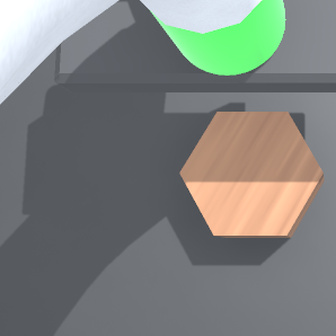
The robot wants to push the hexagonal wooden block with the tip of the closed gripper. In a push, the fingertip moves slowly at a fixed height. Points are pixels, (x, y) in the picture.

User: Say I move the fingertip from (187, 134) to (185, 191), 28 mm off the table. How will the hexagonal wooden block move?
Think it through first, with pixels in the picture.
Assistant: In the picture, it goes mostly down.
The center of mass is at (255, 177).
The push's line passes left of the center of mass.
Pushing down, left of the center of mass, turns it counterclockwise.
Answer: It slides, and turns counterclockwise by about 20° (seen from above).
